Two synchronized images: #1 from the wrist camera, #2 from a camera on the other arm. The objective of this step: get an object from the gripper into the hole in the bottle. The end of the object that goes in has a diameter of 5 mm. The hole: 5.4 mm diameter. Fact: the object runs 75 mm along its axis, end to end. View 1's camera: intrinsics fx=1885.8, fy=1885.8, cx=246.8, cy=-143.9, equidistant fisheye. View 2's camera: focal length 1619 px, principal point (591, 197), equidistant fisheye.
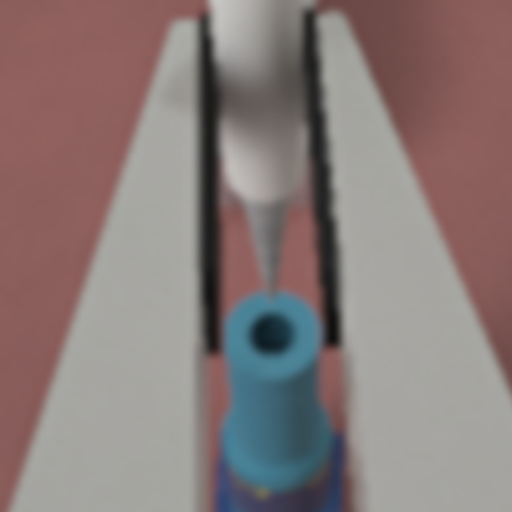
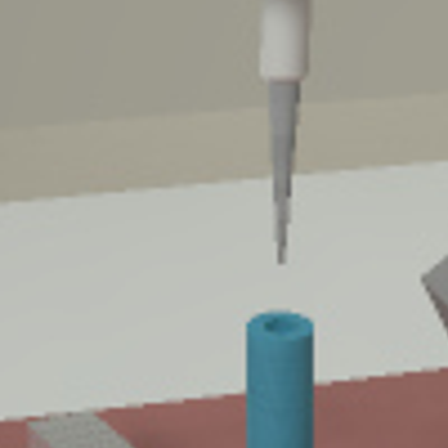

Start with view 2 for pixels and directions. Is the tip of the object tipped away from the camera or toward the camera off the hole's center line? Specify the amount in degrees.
0 degrees
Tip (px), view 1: (271, 296)
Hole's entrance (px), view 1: (272, 334)
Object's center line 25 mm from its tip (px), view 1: (266, 194)
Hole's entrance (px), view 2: (280, 325)
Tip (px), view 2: (281, 262)
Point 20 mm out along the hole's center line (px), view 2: (281, 207)
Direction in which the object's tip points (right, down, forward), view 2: [-0.08, 0.94, 0.34]
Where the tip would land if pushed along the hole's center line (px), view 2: (280, 325)
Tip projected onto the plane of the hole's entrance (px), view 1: (273, 332)
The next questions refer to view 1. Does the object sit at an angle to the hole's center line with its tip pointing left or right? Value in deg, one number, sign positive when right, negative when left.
0
